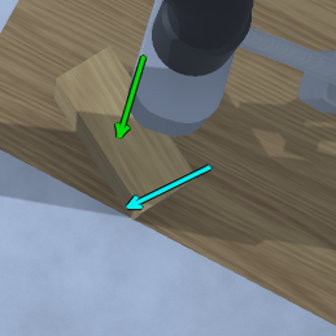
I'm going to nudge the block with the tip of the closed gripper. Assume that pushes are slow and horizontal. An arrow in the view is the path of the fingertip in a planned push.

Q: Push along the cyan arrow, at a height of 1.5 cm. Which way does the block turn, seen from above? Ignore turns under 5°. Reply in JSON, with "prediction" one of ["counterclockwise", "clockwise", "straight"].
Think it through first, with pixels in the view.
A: The push goes from (209, 167) to (128, 206).
In the view, it goes mostly left.
The center of mass is at (121, 135). Projected to the push's height, it's at (119, 140).
The push's line passes below the center of mass.
Pushing left, below the center of mass, turns it clockwise.
Answer: {"prediction": "clockwise"}
